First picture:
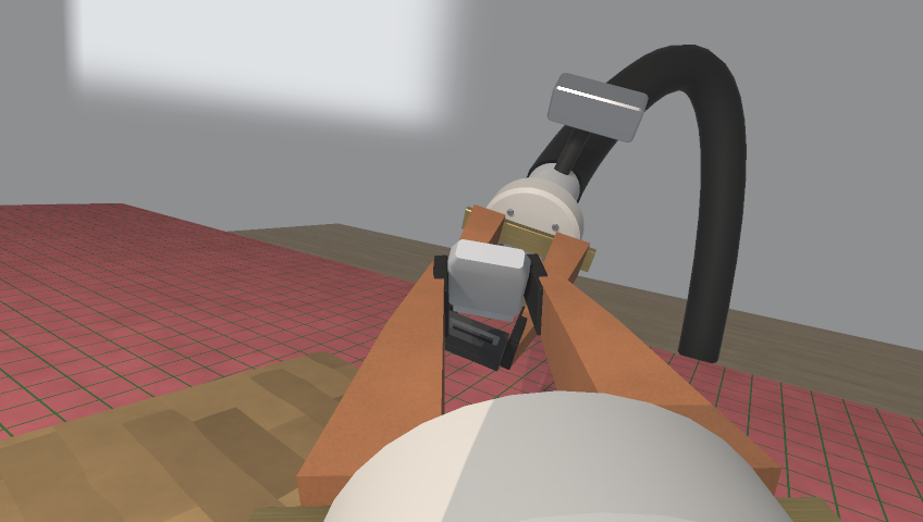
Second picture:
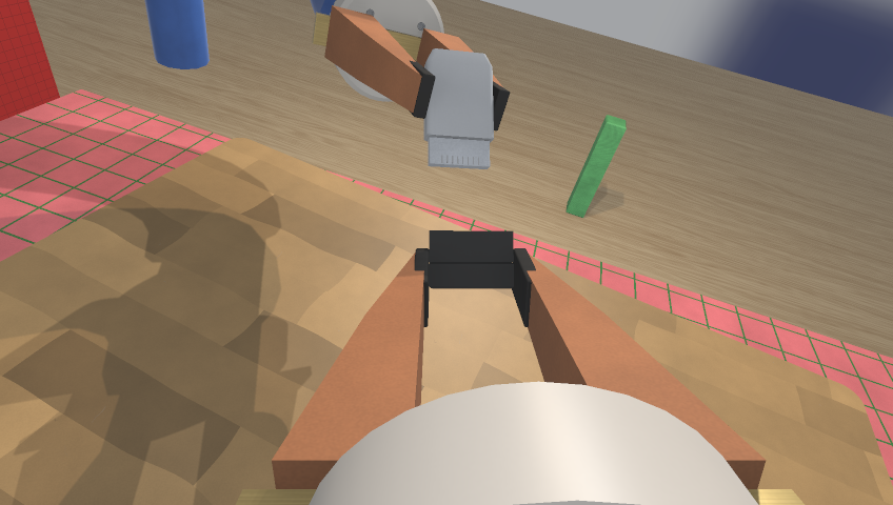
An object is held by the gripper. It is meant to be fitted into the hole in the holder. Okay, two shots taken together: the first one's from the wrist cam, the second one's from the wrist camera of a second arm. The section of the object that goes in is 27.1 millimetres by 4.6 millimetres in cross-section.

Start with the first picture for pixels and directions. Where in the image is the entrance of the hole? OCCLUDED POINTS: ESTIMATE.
(472, 331)

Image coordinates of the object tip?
(483, 312)

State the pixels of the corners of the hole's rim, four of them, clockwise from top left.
(449, 317), (500, 337), (496, 346), (445, 325)

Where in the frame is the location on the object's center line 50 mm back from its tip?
(489, 256)

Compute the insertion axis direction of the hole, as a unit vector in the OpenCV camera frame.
[0.00, 0.55, 0.84]

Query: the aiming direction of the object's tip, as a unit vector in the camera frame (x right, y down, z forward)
[0.01, 0.51, 0.86]

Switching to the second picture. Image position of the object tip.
(459, 166)

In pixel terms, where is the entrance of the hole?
(470, 232)

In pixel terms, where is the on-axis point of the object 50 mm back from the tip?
(457, 59)

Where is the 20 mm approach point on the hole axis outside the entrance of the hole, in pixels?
(470, 186)

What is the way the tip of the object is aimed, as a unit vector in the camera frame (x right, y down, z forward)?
[0.00, 0.99, -0.13]

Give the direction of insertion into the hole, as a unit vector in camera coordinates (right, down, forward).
[0.00, 1.00, -0.09]

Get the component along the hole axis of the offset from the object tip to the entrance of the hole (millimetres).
29.2 mm

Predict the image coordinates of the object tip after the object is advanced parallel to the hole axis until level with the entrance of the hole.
(459, 232)

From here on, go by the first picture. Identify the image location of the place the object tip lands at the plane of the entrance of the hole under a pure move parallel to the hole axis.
(480, 338)

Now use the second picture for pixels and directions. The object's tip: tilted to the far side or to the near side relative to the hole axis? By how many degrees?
Near side, 2.4°

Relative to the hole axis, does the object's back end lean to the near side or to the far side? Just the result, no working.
Far side

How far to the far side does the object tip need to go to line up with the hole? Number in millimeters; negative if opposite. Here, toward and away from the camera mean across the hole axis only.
-1.8

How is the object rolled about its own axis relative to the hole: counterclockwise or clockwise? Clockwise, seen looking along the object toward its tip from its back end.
Counterclockwise

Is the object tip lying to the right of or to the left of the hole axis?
Left

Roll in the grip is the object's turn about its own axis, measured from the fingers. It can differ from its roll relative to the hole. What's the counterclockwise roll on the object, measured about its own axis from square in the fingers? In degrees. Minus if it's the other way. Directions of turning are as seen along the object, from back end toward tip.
-12.7

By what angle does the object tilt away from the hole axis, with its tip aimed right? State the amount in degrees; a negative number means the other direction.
0.6

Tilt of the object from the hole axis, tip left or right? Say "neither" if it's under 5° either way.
neither
